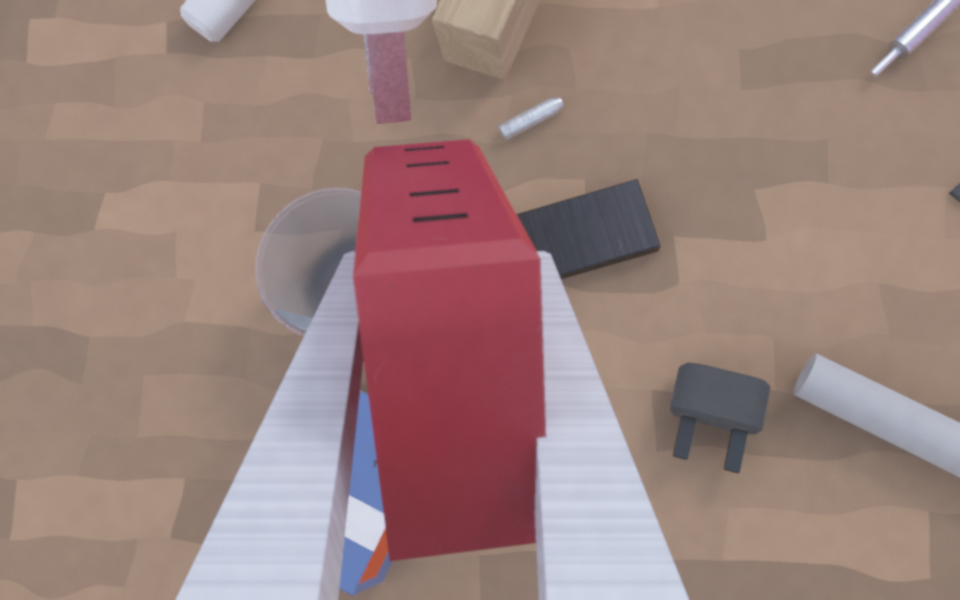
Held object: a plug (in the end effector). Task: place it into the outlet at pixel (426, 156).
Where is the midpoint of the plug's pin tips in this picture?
(390, 106)
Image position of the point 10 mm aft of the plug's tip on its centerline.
(384, 53)
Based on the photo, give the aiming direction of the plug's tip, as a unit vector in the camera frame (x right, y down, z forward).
[0.02, 0.77, 0.63]
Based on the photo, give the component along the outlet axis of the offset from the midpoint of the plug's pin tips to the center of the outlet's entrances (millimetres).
6.9 mm
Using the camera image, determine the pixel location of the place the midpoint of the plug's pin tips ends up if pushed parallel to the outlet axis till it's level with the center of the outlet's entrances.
(393, 143)
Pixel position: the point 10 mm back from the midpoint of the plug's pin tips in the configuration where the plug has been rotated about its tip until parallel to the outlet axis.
(384, 49)
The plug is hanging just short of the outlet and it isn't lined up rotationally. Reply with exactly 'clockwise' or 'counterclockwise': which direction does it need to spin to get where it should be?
clockwise
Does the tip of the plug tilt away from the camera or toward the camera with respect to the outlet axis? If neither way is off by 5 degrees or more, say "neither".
away
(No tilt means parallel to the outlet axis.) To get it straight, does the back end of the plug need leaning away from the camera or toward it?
Away from the camera
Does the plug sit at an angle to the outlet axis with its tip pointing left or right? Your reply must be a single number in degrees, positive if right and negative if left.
-1
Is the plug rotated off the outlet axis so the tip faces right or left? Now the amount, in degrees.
left, 1 degree
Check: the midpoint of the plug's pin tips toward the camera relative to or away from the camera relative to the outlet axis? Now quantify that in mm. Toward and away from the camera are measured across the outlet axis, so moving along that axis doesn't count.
away, 13.2 mm
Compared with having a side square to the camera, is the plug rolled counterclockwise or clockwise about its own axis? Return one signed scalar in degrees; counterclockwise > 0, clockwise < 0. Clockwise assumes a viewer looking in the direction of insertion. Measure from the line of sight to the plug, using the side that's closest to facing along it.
3
